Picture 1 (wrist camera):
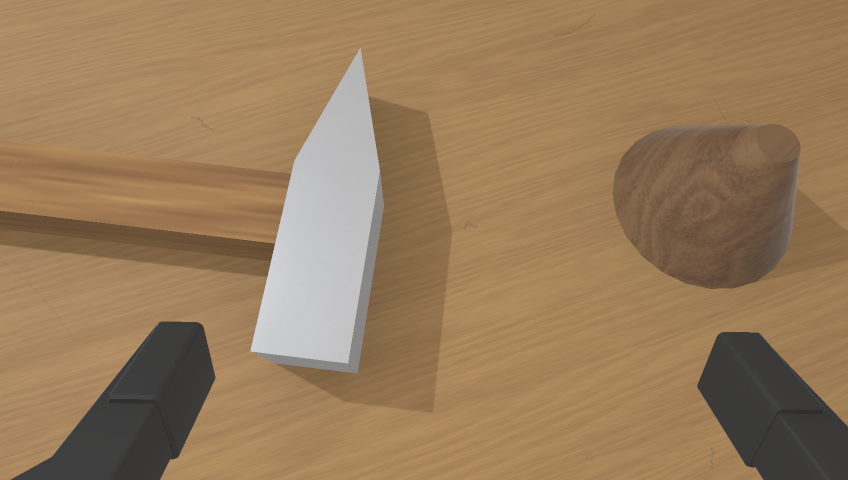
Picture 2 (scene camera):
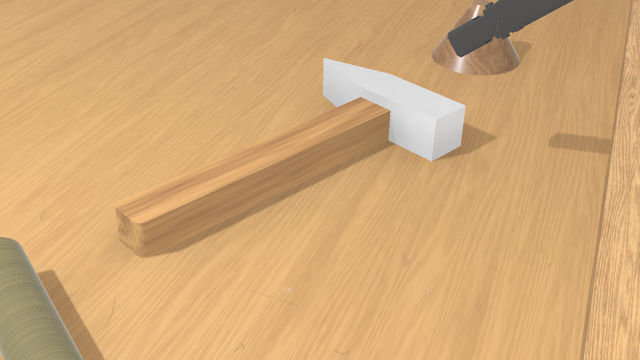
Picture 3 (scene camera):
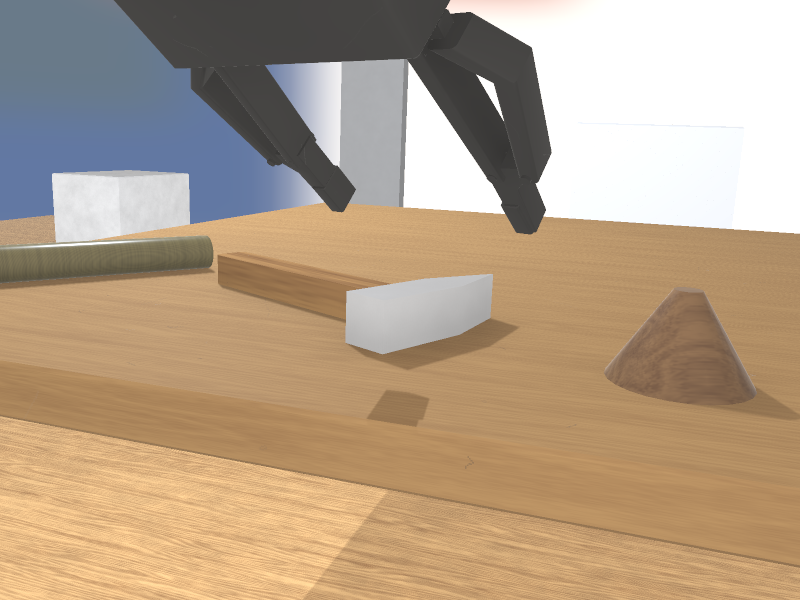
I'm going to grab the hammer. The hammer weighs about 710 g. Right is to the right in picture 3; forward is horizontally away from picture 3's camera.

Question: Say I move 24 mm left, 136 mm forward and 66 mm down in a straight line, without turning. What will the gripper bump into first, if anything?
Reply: The hammer
